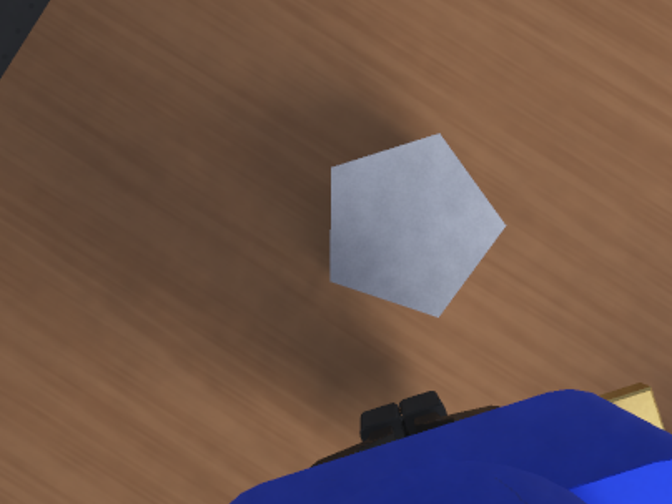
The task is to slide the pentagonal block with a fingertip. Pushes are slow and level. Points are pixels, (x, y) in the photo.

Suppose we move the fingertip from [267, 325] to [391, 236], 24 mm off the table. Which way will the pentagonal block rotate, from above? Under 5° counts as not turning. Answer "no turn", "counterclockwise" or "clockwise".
no turn

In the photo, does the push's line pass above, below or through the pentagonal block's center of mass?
Through it

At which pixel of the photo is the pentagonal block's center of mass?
[405, 228]

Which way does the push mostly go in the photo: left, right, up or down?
right
